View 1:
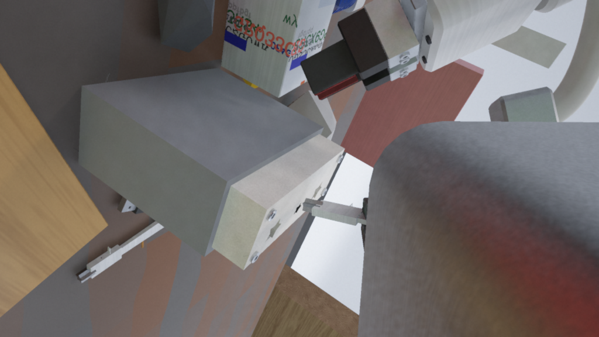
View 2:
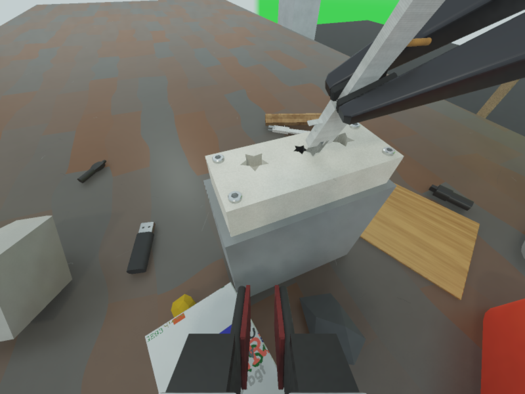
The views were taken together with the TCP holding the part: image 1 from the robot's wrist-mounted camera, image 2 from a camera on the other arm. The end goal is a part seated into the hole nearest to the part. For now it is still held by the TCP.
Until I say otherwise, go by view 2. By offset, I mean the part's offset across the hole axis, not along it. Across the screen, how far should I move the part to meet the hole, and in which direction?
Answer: 5.8 mm to the left

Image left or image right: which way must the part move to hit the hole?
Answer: Image left

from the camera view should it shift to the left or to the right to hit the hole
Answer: to the left

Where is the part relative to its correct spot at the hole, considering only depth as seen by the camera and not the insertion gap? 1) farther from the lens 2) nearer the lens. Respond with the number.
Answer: 2

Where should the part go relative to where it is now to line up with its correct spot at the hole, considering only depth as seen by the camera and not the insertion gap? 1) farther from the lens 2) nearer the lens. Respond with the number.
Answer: 1

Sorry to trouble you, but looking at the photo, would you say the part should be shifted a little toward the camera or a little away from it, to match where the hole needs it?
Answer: away

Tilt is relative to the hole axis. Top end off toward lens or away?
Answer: toward

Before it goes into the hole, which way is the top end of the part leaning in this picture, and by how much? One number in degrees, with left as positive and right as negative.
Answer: -15°

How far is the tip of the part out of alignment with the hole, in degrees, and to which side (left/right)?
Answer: 15 degrees, left
